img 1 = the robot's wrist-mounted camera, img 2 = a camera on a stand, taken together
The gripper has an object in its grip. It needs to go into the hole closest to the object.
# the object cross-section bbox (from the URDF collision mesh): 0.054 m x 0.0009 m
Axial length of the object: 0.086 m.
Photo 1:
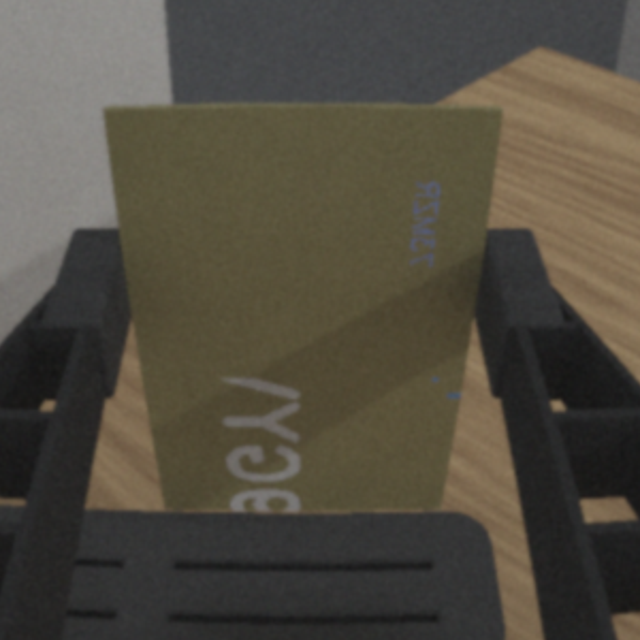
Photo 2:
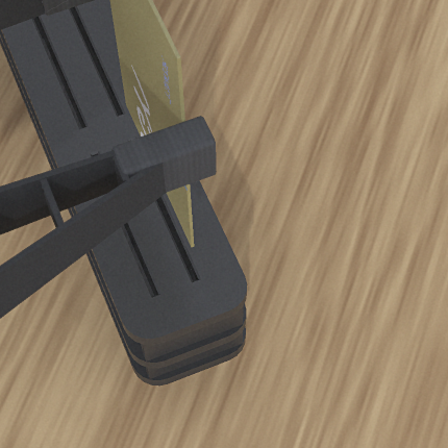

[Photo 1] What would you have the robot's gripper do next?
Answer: It's lined up and straight, so slide it straight in.
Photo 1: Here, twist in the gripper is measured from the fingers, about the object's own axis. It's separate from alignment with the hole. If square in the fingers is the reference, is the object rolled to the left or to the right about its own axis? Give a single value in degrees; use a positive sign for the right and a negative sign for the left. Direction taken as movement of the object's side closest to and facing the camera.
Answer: 0
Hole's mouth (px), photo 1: (302, 565)
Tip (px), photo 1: (302, 509)
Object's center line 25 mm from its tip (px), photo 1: (302, 422)
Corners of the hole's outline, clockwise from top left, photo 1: (176, 560), (429, 560), (429, 567), (175, 567)
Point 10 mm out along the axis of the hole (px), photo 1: (302, 538)
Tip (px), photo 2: (159, 173)
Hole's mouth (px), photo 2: (163, 207)
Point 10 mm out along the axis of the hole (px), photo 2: (161, 190)
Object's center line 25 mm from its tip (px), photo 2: (153, 125)
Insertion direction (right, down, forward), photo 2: [0.02, 0.42, 0.91]
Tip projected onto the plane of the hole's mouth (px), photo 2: (163, 207)
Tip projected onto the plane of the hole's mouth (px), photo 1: (302, 565)
